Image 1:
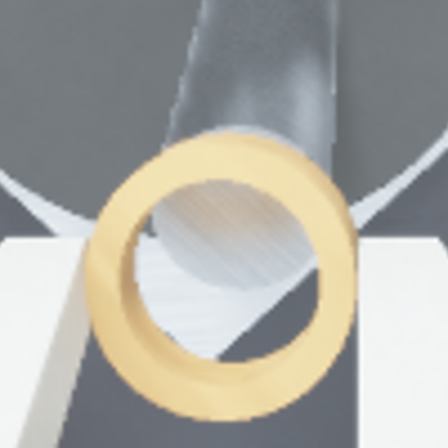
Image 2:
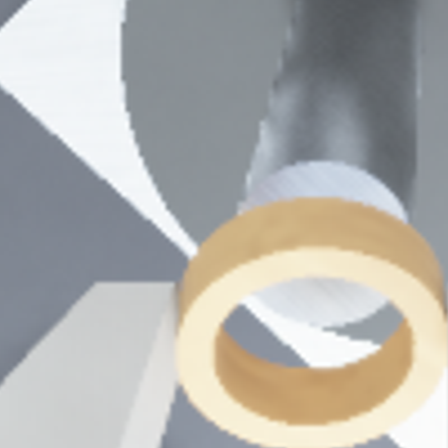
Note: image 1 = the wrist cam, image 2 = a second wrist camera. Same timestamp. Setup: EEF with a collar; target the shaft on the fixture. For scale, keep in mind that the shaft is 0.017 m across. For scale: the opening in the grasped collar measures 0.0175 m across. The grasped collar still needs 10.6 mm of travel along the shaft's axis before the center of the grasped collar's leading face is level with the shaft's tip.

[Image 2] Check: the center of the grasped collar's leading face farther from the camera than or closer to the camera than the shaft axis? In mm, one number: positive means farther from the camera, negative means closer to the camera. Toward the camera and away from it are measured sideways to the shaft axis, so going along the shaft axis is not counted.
-0.1

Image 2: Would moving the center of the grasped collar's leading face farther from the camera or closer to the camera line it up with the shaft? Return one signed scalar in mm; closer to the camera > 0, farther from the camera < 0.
-0.1

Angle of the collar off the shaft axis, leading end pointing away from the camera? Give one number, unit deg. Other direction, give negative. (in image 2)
-14.6

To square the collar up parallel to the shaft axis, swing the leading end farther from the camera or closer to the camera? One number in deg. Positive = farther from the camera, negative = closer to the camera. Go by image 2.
14.6

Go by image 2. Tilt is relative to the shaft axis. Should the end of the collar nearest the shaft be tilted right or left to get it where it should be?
right
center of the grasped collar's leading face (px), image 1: (232, 264)
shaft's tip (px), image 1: (240, 209)
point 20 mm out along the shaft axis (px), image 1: (223, 316)
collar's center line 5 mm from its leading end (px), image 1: (222, 277)
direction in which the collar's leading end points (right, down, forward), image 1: [0.08, 0.03, 1.00]
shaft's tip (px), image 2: (322, 244)
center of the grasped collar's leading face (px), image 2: (313, 296)
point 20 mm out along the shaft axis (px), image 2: (304, 351)
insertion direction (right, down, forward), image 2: [0.00, -0.24, 0.97]
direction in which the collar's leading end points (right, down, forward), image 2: [-0.08, -0.49, 0.87]
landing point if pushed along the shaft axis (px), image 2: (321, 243)
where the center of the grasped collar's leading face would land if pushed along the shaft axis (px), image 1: (240, 210)
